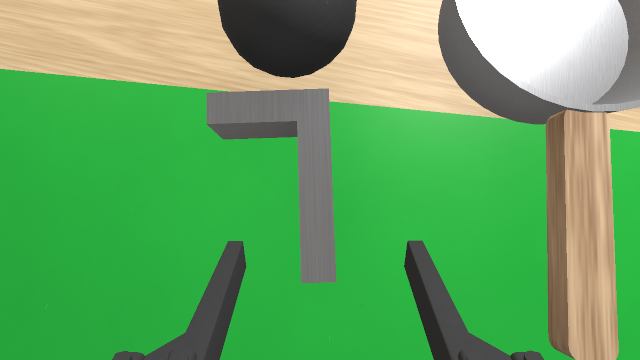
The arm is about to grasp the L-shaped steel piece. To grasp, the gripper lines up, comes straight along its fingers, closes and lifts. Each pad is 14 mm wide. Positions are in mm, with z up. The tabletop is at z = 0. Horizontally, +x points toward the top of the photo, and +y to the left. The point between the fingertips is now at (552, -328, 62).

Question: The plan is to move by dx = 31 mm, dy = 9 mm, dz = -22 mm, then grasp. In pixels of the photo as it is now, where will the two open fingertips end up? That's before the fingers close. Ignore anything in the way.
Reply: (237, 185) and (373, 185)

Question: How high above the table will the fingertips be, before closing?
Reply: 40 mm

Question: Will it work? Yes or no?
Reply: No

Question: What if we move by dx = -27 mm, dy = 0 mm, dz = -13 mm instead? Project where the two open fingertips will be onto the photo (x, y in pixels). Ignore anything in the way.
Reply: (249, 314) and (400, 314)

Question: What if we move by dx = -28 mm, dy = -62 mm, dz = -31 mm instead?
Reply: (383, 308) and (519, 308)

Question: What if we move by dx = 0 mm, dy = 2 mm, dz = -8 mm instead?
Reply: (243, 252) and (395, 252)
